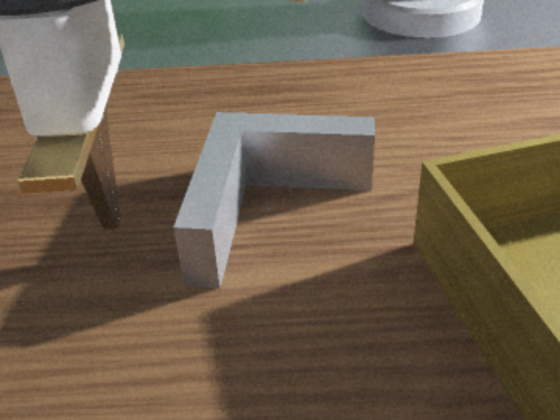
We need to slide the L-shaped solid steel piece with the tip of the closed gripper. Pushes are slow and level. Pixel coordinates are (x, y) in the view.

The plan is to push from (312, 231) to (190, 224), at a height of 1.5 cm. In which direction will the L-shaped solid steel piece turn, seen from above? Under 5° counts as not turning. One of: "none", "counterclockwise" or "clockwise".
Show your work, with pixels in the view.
In the view, it goes mostly left.
The center of mass is at (259, 174).
The push's line passes below the center of mass.
Pushing left, below the center of mass, turns it clockwise.
Answer: clockwise
